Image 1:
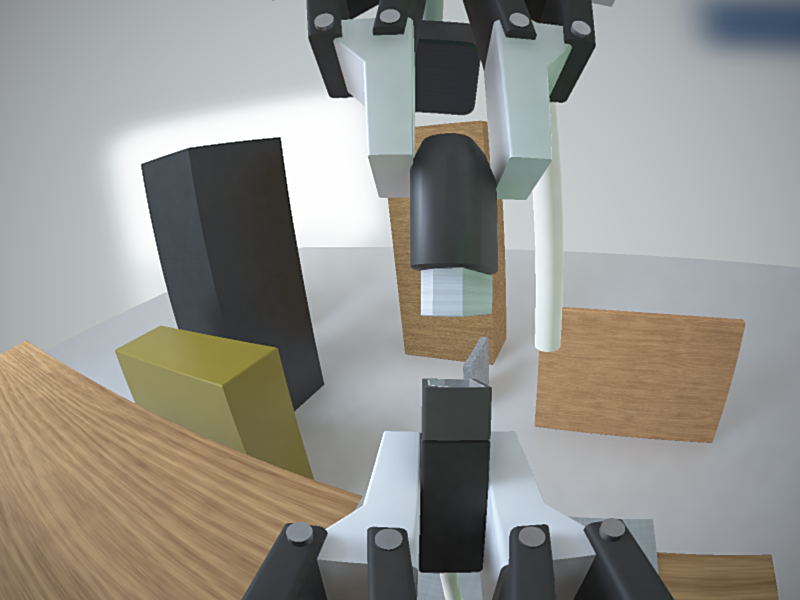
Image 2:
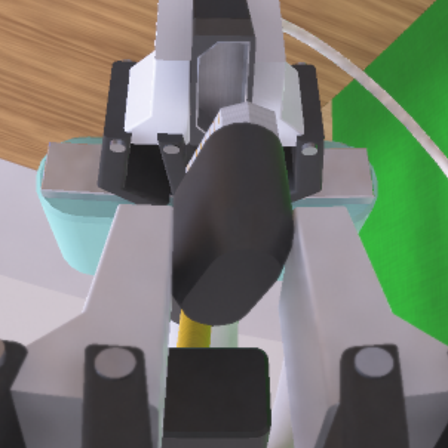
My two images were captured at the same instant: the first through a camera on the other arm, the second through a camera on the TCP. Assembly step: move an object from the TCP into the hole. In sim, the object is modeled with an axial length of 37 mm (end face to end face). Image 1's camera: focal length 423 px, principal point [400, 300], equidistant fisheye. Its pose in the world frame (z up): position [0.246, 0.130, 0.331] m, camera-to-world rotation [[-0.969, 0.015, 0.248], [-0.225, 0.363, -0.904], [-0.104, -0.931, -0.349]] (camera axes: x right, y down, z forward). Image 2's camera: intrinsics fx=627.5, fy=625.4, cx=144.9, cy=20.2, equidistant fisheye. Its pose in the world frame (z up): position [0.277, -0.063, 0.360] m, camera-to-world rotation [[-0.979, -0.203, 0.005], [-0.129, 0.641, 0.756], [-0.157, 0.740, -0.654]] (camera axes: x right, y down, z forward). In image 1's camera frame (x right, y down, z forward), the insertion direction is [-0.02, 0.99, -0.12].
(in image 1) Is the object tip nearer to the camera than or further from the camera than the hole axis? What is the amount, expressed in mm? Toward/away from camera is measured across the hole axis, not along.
4 mm nearer

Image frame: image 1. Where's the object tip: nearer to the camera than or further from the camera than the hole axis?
nearer

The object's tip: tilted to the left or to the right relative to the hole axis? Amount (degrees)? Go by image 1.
0°

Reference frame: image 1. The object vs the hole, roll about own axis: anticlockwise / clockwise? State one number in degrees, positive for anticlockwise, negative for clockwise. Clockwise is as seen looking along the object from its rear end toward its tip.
-23

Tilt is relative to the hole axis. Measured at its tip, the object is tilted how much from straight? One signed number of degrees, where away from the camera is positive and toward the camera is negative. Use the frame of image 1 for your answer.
+7°

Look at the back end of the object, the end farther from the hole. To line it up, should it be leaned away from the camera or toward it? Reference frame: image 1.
Away
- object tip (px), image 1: [457, 314]
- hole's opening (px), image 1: [452, 382]
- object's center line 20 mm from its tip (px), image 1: [456, 223]
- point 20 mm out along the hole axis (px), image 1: [453, 294]
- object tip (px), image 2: [225, 146]
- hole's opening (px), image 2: [221, 93]
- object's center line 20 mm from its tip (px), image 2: [227, 215]
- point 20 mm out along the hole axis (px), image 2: [225, 140]
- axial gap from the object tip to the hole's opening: 15 mm
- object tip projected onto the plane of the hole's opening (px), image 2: [223, 111]
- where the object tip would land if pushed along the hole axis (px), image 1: [456, 384]
